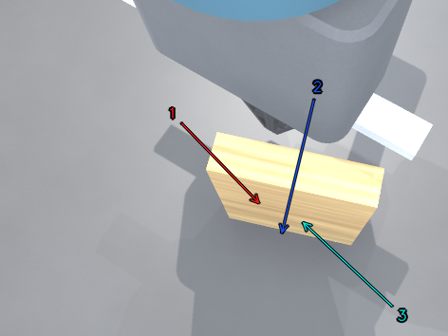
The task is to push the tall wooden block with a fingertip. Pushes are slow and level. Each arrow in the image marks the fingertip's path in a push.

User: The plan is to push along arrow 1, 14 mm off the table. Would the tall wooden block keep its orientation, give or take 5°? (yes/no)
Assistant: no
